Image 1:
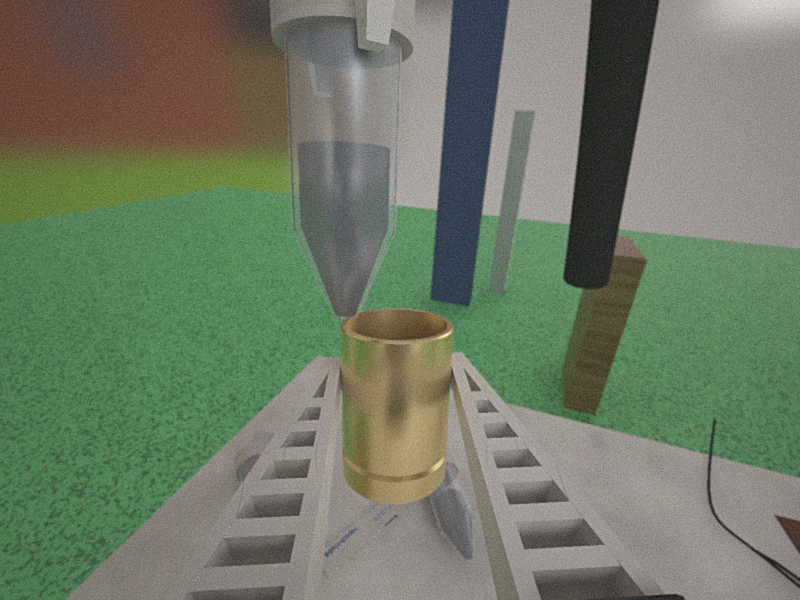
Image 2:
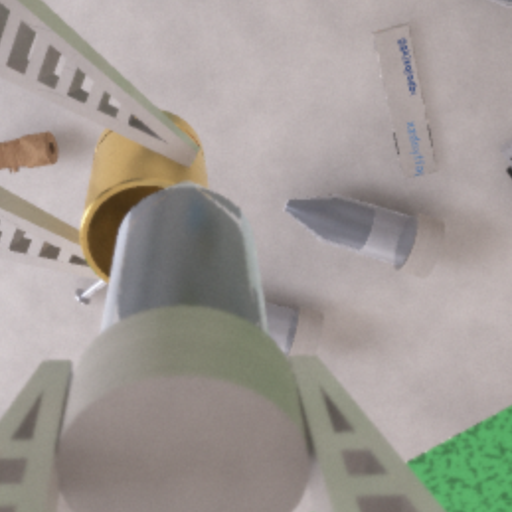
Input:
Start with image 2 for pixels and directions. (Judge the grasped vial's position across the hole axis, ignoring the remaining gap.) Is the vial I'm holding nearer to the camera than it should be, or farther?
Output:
It's nearer than it should be.
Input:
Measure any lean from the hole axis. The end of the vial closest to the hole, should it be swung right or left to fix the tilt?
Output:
It should be swung left.
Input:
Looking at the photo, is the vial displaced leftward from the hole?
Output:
No
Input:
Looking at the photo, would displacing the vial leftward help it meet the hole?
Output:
Yes
